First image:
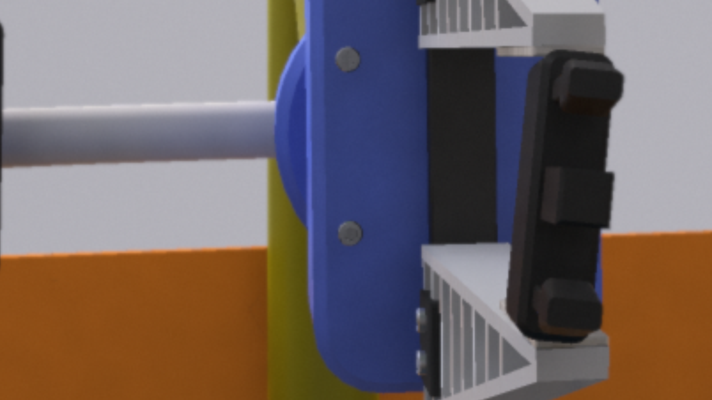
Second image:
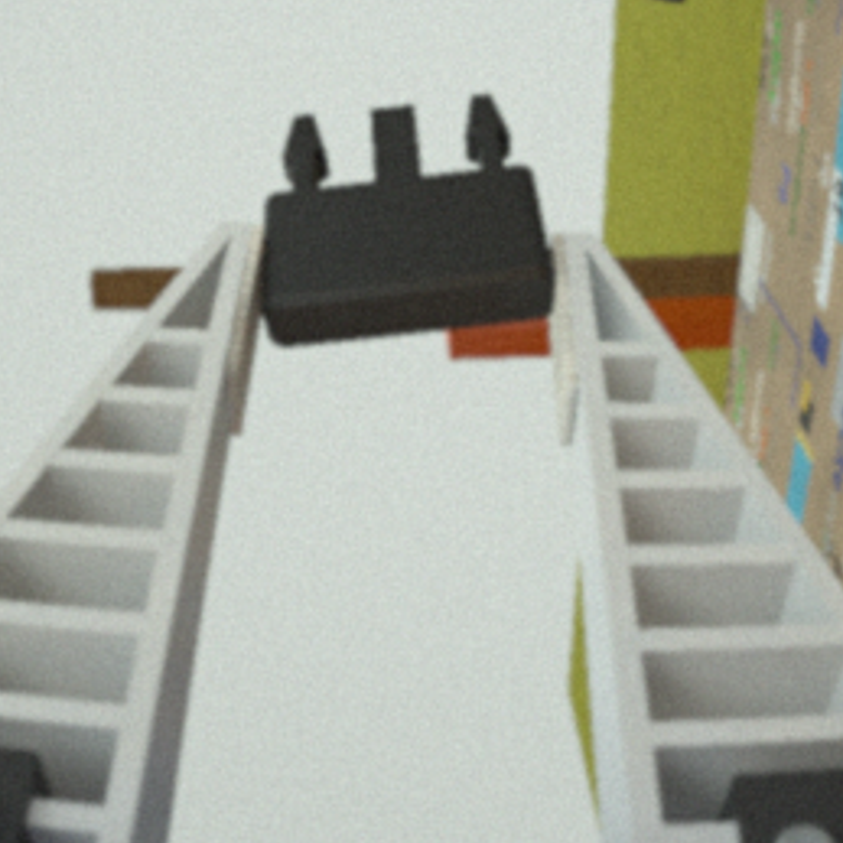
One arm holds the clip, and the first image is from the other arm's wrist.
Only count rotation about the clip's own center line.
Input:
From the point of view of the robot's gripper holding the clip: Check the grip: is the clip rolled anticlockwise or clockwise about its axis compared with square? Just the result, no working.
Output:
anticlockwise
